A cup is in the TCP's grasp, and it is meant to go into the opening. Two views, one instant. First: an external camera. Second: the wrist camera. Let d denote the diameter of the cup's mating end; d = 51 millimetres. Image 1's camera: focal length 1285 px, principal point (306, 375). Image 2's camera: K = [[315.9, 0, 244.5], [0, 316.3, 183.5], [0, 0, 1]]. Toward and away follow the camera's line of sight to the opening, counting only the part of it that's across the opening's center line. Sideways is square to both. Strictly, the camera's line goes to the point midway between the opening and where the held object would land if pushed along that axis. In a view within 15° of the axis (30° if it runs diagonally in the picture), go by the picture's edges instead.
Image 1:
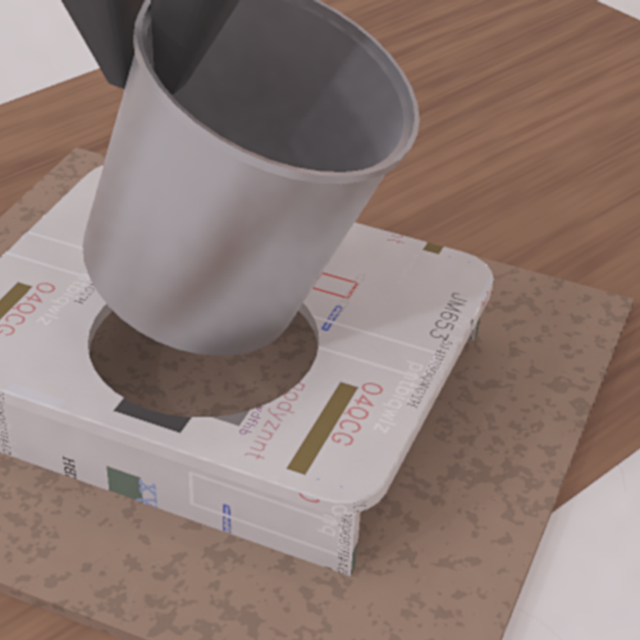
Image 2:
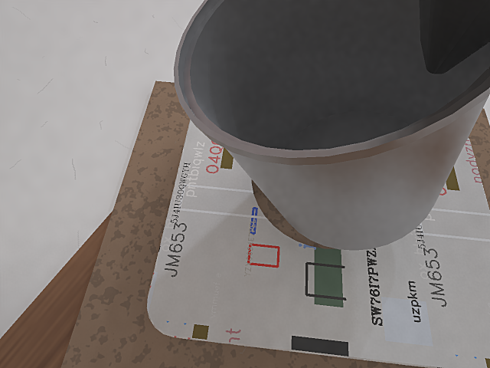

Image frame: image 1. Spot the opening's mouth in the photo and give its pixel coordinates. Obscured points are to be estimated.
(204, 337)

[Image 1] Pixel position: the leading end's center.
(192, 268)

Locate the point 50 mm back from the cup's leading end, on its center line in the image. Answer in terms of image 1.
(267, 101)

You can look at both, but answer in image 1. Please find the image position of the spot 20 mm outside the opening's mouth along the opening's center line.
(201, 268)

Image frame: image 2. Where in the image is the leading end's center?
(349, 173)

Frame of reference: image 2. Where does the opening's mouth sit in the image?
(322, 179)

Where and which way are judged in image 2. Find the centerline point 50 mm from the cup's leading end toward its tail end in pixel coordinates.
(329, 50)

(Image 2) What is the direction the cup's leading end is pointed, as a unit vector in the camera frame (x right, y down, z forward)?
[0.35, 0.45, 0.82]

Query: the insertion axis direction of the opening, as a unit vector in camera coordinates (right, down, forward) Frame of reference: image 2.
[-0.01, 0.47, 0.88]

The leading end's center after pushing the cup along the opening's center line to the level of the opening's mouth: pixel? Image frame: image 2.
(337, 193)

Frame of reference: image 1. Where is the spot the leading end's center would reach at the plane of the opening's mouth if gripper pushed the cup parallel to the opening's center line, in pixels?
(194, 317)

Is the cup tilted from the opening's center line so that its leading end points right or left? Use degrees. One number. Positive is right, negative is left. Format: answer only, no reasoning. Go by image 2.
18

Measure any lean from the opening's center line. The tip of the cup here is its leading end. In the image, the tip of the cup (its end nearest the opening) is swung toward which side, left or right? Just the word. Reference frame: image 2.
right

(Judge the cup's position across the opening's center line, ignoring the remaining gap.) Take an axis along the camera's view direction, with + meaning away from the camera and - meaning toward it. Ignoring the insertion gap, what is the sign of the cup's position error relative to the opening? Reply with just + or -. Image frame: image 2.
-

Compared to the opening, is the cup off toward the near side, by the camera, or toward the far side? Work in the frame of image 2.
Toward the near side, 3 mm.

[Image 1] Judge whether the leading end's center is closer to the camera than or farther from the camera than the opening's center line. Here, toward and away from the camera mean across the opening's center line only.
farther

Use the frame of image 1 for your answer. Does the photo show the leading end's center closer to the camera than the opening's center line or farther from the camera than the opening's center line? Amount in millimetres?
farther, 7 mm

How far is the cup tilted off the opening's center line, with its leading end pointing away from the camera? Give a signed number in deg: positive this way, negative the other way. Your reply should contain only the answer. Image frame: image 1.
9

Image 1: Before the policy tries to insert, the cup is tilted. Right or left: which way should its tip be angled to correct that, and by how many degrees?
Right, 19 degrees

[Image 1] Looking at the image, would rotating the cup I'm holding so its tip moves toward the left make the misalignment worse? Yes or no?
Yes
